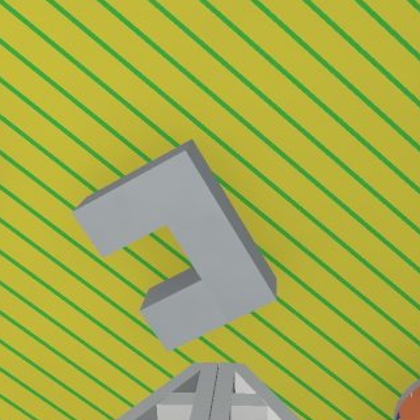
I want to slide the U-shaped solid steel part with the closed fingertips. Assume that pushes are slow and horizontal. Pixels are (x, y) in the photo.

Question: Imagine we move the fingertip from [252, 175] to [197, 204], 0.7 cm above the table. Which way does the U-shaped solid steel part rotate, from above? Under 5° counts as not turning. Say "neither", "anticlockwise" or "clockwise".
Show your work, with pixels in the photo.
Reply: In the photo, it goes mostly left.
The center of mass is at [186, 243].
The push's line passes above the center of mass.
Pushing left, above the center of mass, turns it counterclockwise.
Answer: anticlockwise
